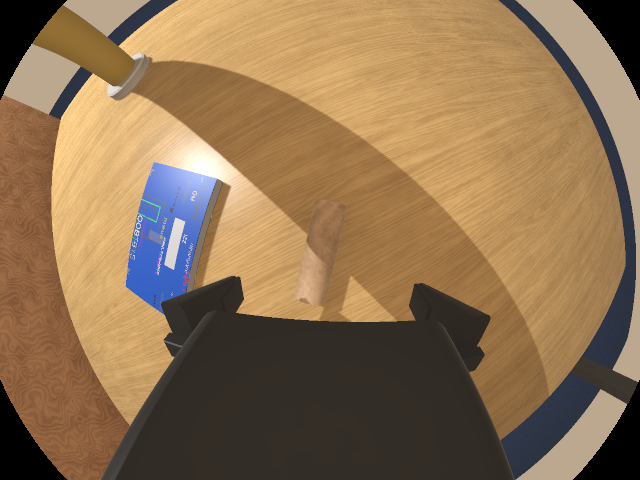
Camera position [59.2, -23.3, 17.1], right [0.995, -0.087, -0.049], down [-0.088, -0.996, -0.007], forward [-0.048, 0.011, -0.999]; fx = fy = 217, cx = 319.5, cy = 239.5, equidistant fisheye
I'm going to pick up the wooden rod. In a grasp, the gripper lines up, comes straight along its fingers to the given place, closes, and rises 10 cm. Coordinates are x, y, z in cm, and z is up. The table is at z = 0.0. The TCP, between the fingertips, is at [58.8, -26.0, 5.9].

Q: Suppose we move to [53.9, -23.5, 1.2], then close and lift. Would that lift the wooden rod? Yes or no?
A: No

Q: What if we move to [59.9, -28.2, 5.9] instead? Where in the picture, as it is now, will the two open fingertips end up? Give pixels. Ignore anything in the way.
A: [267, 323] and [429, 326]

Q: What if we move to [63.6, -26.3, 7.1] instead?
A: [329, 293] and [490, 289]

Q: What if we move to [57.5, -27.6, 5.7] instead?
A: [228, 313] and [389, 323]

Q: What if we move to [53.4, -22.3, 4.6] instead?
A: [179, 232] and [310, 236]

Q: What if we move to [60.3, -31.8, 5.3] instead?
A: [283, 371] and [425, 369]

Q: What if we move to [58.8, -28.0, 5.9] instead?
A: [247, 321] and [411, 327]

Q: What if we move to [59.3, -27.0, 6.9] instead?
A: [247, 310] and [427, 315]

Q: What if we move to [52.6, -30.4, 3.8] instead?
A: [192, 336] and [310, 356]
